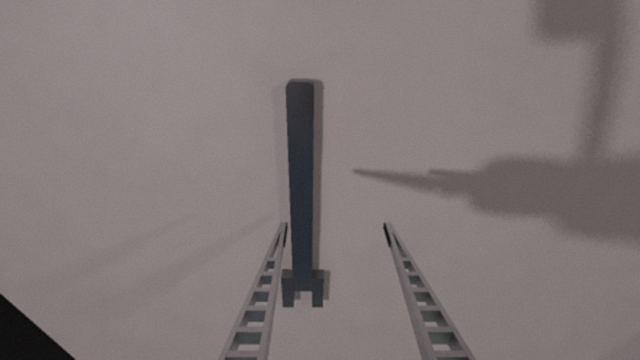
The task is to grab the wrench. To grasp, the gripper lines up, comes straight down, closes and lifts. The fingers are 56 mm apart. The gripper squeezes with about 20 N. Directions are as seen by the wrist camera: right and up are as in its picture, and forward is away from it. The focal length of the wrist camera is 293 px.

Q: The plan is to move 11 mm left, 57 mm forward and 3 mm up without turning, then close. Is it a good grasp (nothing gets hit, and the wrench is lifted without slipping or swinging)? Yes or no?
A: No

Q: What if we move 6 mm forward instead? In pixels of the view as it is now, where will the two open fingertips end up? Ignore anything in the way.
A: (288, 223) and (381, 223)

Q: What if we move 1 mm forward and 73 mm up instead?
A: (287, 100) and (383, 100)

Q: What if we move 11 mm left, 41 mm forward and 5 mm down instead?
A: (278, 222) and (355, 223)

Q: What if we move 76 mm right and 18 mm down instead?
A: (418, 255) and (513, 255)
